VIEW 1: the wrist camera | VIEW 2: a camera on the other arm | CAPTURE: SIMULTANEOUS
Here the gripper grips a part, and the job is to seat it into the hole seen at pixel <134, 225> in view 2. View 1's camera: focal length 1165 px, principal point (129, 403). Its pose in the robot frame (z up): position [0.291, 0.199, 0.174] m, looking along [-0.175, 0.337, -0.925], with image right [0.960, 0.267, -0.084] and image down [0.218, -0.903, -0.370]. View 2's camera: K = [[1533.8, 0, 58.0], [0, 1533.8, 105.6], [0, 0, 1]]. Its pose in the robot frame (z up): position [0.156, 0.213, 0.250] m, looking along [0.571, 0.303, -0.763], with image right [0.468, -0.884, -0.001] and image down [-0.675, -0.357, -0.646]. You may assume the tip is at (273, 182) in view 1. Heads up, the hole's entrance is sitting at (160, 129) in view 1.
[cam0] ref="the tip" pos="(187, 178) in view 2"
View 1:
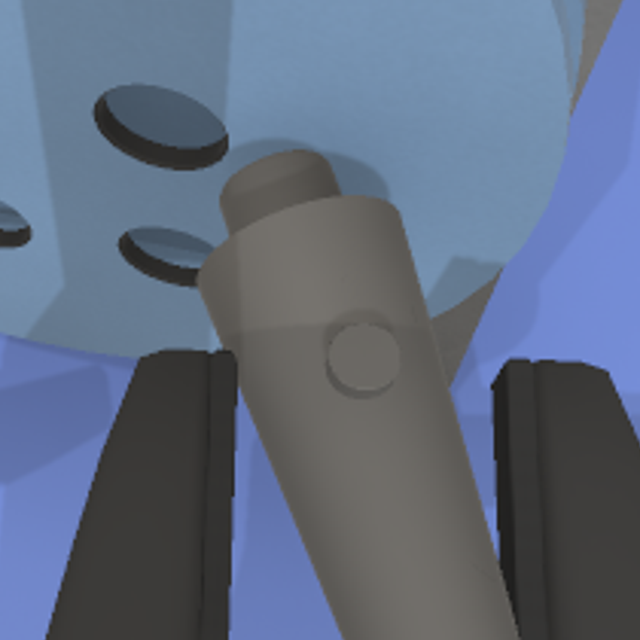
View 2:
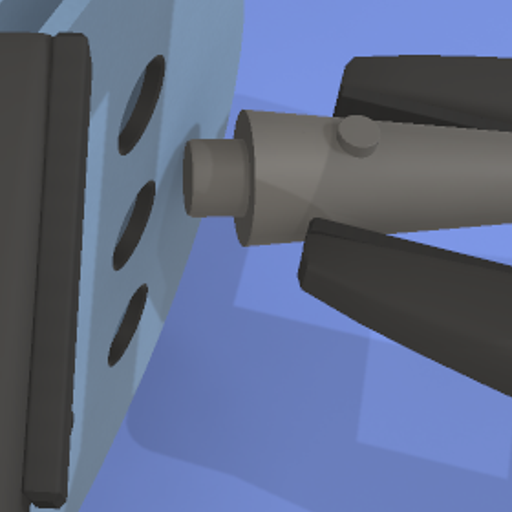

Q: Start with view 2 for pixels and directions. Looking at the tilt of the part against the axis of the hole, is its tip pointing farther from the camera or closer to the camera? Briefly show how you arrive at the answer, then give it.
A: If it were straight, the part would be seen about 78° from end-on
It's seen about 98° from end-on
Its tail end leans 98 - 78 = 20° farther from the camera, so its tip points closer to the camera
Final answer: Closer
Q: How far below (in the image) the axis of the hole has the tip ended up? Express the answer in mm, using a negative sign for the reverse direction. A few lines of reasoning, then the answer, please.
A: Tip at (187, 178), hole at (134, 225)
Gap along the axis ≈ 2.7 mm
Pushed straight in, it lands at (170, 170)
Its miss has a component of 64.1 px up in the image
Scale that way ≈ 7.22 px/mm
Offset = 64.1 / 7.22 = 8.9 mm
Final answer: -8.9
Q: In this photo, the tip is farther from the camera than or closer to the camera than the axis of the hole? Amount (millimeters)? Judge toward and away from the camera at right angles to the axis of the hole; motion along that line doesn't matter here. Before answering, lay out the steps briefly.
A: View 2: tip at (187, 178), hole at (134, 225)
View 1: tip at (273, 182), hole at (160, 129)
Let g be the gap along the axis, d the offset away from view 2's camera, and s the offset downward in view 2
s ≈ -8.9 mm
In view 2 it looks 4.3 mm out along the axis: 0.97 g + 0.23 d + 0.01 s = 4.3
In view 1 it looks 11.6 mm across the axis (right is positive): 0.75 d - 0.67 s = 11.6
Solving: g = 2.7 mm, d = 7.5 mm
Final answer: 7.5 mm farther
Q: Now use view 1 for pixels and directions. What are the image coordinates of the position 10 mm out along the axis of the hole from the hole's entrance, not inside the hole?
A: (132, 218)
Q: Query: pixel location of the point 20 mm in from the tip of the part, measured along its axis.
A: (340, 374)
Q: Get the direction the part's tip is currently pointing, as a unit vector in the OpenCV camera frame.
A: [-0.25, -0.91, 0.34]
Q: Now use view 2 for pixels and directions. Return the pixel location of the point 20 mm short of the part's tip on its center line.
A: (328, 177)
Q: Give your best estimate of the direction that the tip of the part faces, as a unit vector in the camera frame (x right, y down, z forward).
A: [-1.00, 0.00, -0.06]
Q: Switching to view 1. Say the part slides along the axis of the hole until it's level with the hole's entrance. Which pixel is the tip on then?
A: (280, 158)
